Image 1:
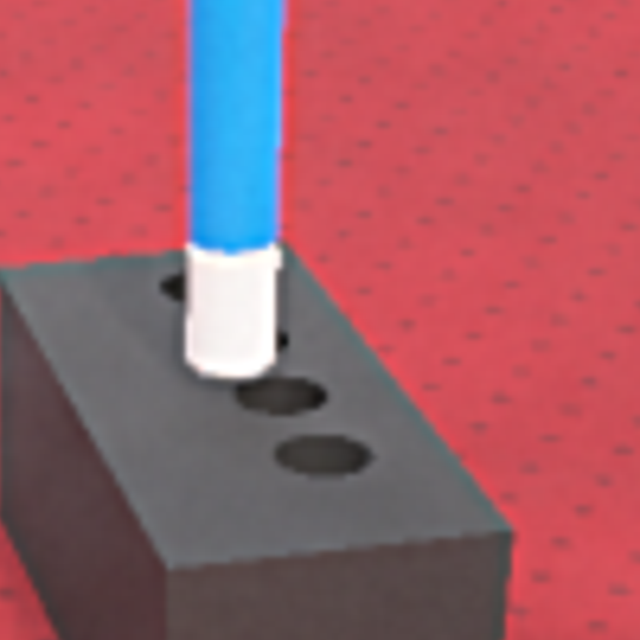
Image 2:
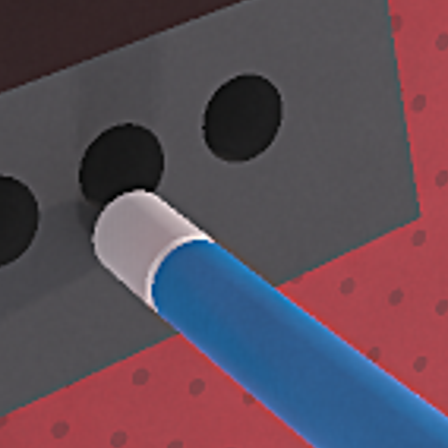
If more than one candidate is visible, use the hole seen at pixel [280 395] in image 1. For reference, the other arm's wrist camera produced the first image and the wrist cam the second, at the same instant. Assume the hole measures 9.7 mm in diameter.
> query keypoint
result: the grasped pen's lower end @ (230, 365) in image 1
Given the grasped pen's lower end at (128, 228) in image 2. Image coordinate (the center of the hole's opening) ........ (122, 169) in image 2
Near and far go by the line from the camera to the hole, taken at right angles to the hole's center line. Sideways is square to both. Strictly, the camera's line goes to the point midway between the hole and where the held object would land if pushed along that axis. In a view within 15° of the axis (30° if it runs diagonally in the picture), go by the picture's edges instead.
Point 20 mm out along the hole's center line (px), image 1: (290, 199)
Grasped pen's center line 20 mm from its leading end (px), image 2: (229, 312)
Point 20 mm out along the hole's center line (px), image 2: (221, 244)
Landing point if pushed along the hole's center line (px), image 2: (115, 218)
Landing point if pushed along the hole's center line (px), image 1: (229, 392)

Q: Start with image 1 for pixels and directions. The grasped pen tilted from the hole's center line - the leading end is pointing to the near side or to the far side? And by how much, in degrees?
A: Far side, 0.1°

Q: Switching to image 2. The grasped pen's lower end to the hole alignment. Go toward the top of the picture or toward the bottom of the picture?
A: Up

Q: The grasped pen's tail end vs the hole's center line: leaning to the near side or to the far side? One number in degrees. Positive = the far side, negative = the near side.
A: +0.8
